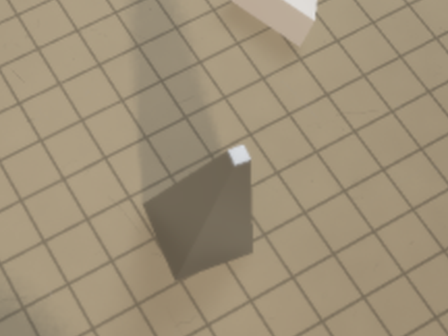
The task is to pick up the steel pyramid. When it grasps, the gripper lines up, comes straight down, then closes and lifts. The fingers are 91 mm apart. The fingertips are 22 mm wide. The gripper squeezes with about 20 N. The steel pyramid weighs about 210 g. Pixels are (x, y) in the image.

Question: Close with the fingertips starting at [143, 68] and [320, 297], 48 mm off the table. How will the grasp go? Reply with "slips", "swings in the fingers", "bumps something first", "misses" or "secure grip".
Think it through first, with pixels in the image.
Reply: Way in: clear.
The fingers overlap it by 21 mm from their tips.
Width at the pads: 14 mm
Once gripped, the pads press on it about 10° from head-on.
Weight: about 210 g
Center of mass: [207, 210], 0 mm horizontally from the middle of where it's gripped
The pads can hold that.
Answer: secure grip
